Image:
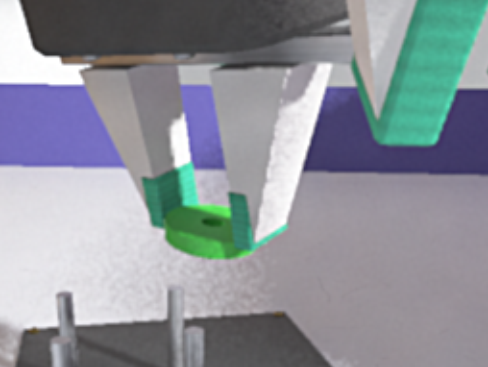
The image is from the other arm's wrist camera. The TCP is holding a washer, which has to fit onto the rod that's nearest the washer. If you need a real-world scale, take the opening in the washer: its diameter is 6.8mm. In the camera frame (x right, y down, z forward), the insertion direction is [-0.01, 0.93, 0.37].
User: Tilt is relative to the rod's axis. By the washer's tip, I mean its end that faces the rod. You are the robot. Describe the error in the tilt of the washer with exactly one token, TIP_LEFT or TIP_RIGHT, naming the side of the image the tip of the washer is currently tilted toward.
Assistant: TIP_LEFT
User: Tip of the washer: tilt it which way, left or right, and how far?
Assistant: 4.9° to the right
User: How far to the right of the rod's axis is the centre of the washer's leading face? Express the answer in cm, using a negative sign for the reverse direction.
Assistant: 0.51
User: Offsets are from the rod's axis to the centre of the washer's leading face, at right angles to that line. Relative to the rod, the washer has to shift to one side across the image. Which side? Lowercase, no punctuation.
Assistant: left
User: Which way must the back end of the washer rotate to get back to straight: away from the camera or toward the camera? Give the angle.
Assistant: Away from the camera, 9.6°
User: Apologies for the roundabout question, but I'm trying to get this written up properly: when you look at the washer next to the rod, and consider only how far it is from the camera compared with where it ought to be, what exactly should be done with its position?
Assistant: Move it closer to the camera
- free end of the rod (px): x=194, y=330
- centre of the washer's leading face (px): x=211, y=238
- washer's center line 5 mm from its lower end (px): x=212, y=223
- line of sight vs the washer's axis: 65.9 deg
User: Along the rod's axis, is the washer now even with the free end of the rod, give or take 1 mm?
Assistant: no
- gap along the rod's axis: 2.83 cm
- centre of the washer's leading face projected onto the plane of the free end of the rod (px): x=210, y=323
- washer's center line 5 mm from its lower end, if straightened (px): x=211, y=222
